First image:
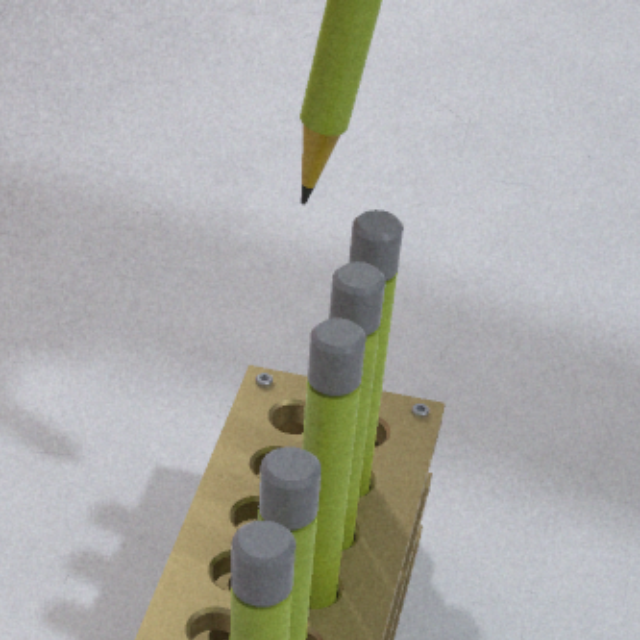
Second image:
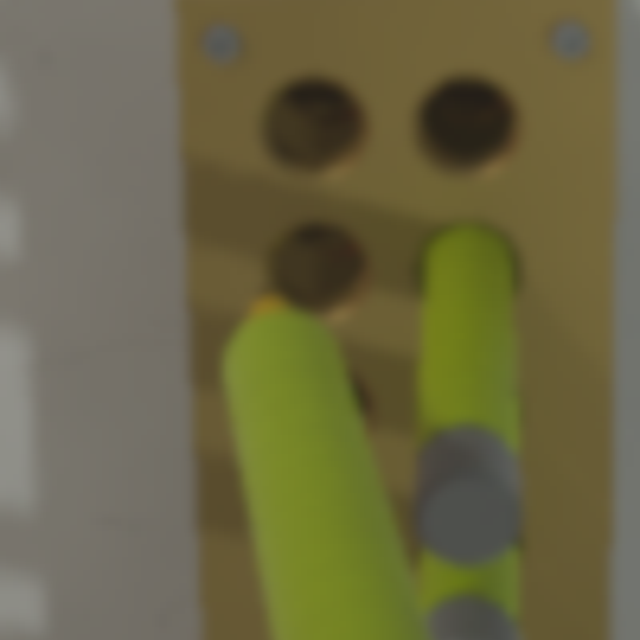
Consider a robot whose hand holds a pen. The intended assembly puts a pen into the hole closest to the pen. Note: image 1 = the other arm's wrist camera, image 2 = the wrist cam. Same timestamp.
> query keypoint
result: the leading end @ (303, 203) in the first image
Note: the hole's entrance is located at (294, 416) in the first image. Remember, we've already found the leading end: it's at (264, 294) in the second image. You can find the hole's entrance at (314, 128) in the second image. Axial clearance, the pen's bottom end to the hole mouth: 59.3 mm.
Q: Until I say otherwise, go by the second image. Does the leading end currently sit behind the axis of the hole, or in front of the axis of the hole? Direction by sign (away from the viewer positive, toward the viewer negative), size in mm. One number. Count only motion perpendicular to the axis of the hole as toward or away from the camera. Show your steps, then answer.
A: The second image: leading end at (264, 294), hole at (314, 128)
The first image: leading end at (303, 203), hole at (294, 416)
Let g be the gap along the axis, d the offset away from the second image's camera, and s the offset to the right in the second image
s ≈ -1.2 mm
In the second image it looks 16.5 mm out along the axis: 0.28 g + 0.96 d + 0.01 s = 16.5
In the first image it looks 45.1 mm out along the axis: 0.75 g - 0.59 d - 0.28 s = 45.1
Solving: g = 59.6 mm, d = -0.2 mm
So: -0.2

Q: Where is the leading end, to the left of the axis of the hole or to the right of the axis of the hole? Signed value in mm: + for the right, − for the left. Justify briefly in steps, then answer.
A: Leading end at (264, 294), hole at (314, 128)
Gap along the axis ≈ 59.3 mm
Pushed straight in, it lands at (304, 125)
Its miss has a component of 10.0 px to the left
Scale that way ≈ 8.44 px/mm
Offset = 10.0 / 8.44 = 1.2 mm
So: -1.2

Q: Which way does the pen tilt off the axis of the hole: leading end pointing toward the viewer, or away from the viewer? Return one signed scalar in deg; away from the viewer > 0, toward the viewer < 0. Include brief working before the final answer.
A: Leading end at (264, 294)
50 mm back along its center line: (317, 505)
If it were straight, that would be at (210, 518)
The difference has a component of 33.0 px toward the viewer
At about 12.09 px/mm, that's 33.0 / 12.09 = 2.7 mm
Its back end leans asin(2.7 / 50) = 3° that way, so its leading end points away from the viewer
So: 3

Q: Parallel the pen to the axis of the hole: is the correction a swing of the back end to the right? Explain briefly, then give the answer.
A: Leading end at (264, 294)
50 mm back along its center line: (317, 505)
If it were straight, that would be at (210, 518)
The difference has a component of 101.4 px to the right
At about 13.21 px/mm, that's 101.4 / 13.21 = 7.7 mm
Its back end leans asin(7.7 / 50) = 9° that way, so its leading end points to the left
So: No

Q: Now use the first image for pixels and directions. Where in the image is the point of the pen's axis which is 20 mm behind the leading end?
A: (324, 118)

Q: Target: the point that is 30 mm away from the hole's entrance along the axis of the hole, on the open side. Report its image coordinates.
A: (300, 317)

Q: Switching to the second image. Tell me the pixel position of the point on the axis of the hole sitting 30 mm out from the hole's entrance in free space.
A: (297, 205)

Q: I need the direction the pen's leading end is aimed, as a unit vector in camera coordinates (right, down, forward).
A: [-0.14, -0.26, 0.95]

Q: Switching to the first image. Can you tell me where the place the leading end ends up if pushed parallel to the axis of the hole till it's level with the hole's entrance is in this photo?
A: (290, 414)
